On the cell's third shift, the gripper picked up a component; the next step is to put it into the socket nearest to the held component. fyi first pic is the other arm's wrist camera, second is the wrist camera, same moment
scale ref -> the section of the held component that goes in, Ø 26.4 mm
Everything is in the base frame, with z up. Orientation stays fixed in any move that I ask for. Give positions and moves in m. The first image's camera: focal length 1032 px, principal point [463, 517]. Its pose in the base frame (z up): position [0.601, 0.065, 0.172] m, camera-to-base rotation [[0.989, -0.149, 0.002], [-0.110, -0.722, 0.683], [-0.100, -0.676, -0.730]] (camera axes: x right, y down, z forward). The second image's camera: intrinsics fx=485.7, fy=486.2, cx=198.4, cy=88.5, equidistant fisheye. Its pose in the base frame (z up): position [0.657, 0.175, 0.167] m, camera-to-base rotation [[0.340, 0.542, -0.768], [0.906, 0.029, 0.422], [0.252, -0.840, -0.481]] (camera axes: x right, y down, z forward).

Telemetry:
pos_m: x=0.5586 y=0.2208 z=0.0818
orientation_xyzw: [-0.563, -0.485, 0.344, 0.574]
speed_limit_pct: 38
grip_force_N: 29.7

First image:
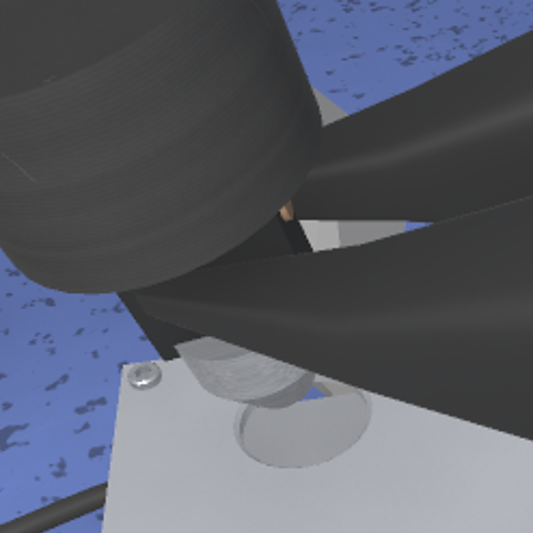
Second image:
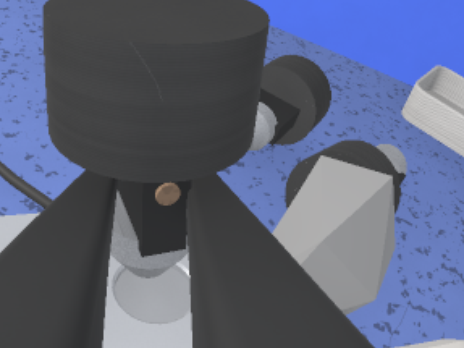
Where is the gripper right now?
x=0.5586 y=0.2208 z=0.0818

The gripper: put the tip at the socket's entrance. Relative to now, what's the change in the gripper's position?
x=0.0011 y=0.0048 z=-0.0124

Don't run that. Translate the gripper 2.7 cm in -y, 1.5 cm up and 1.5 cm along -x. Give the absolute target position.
x=0.5436 y=0.1938 z=0.0968
